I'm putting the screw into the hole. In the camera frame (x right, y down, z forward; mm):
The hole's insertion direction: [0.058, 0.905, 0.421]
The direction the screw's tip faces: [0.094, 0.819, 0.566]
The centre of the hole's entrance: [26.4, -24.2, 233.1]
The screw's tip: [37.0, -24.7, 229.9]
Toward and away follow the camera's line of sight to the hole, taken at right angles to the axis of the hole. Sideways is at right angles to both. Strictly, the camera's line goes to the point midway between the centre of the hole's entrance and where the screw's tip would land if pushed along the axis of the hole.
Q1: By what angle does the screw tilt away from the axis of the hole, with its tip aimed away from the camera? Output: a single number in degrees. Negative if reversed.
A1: 10
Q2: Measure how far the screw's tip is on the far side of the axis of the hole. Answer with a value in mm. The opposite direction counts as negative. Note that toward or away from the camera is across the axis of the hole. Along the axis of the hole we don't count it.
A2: -1.4
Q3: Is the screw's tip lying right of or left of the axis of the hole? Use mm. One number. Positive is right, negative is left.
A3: 11.0
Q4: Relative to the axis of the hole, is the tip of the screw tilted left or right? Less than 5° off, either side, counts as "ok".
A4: ok
